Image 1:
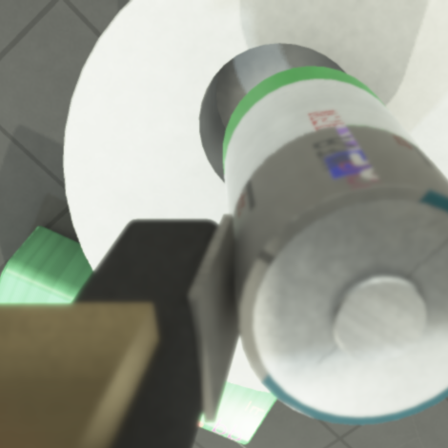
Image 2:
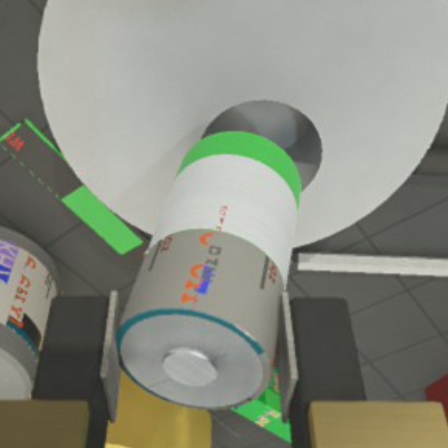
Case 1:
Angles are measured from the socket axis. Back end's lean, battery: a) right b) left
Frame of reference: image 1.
a

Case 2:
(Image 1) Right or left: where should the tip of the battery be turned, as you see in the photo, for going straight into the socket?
right

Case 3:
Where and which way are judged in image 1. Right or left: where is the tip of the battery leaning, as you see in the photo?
left

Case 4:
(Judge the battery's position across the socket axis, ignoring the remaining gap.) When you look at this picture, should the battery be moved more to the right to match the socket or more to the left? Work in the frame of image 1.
left
